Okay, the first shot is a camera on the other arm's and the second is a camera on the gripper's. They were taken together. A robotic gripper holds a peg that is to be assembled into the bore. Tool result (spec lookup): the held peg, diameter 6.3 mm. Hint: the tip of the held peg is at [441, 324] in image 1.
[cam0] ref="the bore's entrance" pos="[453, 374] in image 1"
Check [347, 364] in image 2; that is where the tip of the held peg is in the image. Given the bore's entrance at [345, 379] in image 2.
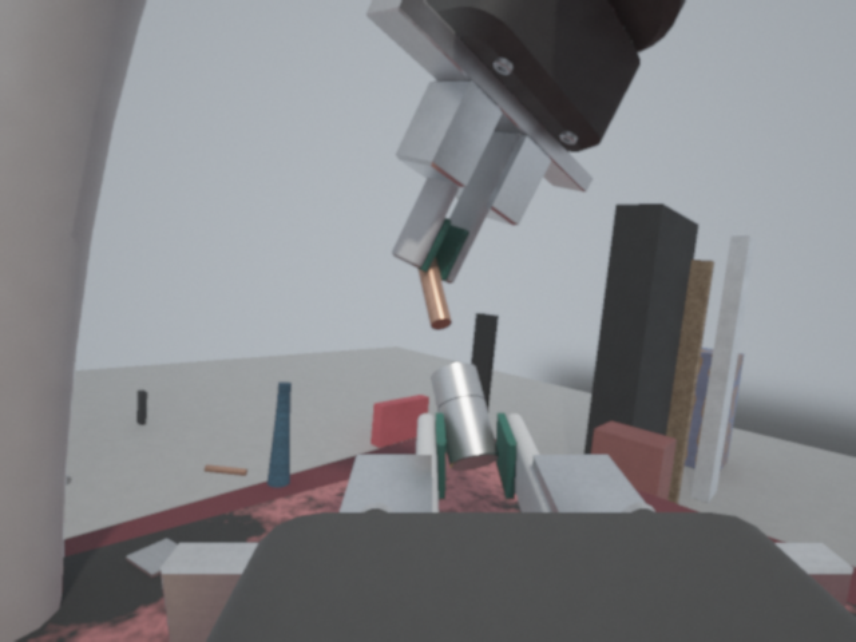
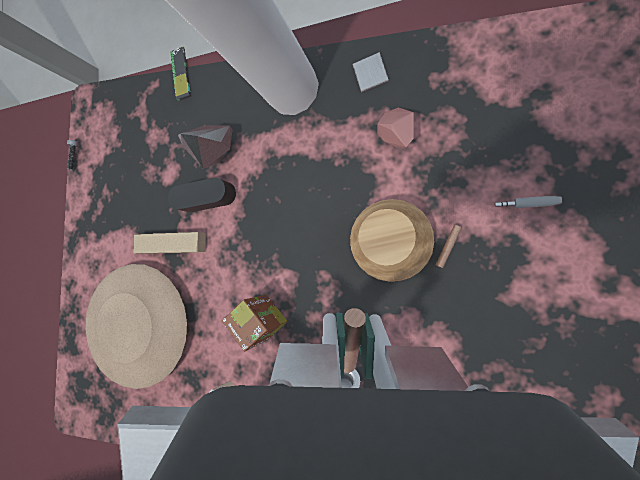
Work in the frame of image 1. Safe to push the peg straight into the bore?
Yes. It's lined up and straight, so guide it straight in.
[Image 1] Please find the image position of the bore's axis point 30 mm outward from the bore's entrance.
[431, 284]
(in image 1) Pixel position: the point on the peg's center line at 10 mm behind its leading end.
[434, 295]
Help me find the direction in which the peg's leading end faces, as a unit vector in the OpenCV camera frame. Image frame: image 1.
[0.19, 0.84, -0.52]
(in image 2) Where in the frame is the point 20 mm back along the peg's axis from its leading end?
[351, 340]
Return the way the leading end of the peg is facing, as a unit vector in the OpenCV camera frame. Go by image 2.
[-0.01, 0.66, 0.75]
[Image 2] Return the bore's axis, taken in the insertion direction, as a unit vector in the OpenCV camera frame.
[-0.01, 0.66, 0.75]
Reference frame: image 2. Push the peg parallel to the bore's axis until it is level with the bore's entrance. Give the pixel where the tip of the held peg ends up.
[344, 379]
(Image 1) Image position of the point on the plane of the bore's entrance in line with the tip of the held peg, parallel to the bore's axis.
[453, 373]
